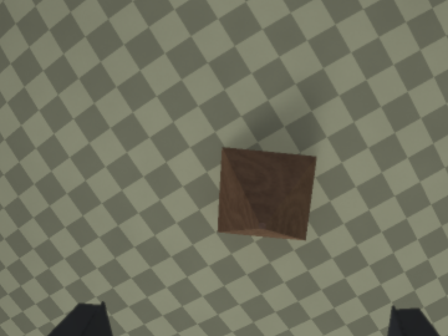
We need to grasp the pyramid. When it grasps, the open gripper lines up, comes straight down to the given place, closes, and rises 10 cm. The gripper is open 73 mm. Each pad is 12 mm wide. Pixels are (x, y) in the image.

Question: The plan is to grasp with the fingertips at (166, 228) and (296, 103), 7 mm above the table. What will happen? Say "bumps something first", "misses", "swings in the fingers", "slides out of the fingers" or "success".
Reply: slides out of the fingers
